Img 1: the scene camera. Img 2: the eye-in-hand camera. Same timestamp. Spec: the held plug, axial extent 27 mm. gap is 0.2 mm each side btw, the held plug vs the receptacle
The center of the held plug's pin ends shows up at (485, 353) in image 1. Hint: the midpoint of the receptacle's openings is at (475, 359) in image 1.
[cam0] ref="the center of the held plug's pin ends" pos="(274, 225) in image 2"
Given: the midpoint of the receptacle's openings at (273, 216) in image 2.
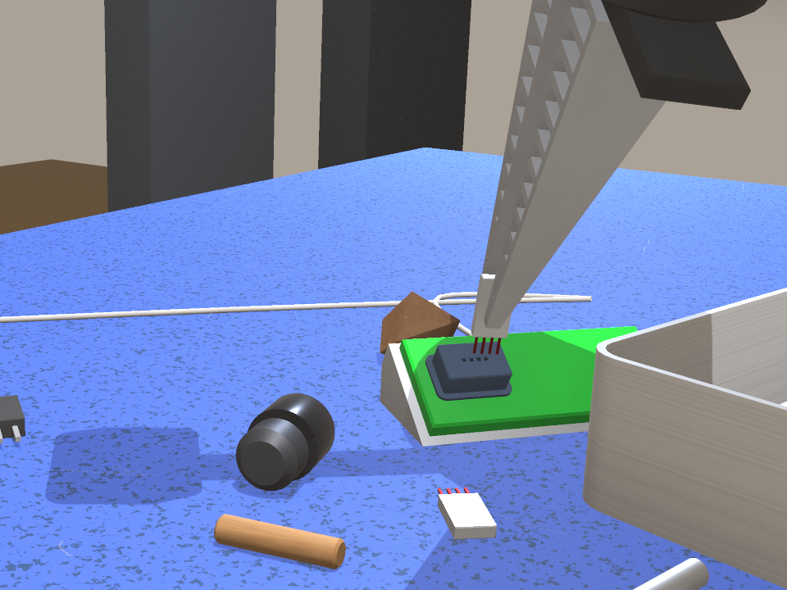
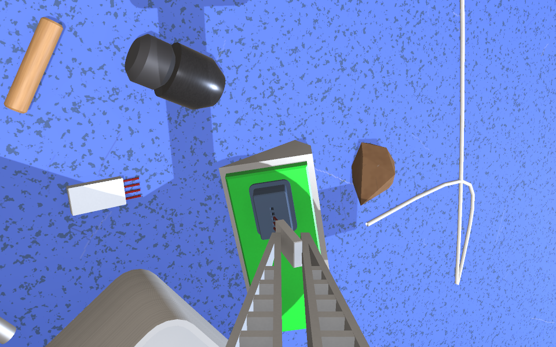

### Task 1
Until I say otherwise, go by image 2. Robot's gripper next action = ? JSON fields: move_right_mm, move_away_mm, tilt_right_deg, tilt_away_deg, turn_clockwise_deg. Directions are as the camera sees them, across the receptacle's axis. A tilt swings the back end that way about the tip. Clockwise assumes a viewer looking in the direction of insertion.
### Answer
{"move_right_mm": -0.4, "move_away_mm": -2.8, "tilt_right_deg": -20, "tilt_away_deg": 3, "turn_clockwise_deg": -9}

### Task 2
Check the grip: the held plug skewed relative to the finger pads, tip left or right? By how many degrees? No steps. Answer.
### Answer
left, 20.1°
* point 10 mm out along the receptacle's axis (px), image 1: (483, 338)
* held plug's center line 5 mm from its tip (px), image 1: (487, 339)
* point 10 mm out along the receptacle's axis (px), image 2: (273, 227)
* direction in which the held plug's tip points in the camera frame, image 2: [-0.34, -0.32, 0.88]
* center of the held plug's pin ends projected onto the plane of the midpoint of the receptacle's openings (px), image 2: (274, 222)
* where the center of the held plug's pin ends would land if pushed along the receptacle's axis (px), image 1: (483, 359)

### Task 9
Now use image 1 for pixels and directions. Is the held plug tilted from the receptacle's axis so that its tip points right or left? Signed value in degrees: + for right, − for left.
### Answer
10.8

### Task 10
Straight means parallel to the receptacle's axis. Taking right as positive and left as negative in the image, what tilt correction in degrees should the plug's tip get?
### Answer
-10.8°

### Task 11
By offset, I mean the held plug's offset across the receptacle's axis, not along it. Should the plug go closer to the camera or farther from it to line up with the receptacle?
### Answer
Closer

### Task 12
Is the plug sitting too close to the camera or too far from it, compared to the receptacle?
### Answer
Too far
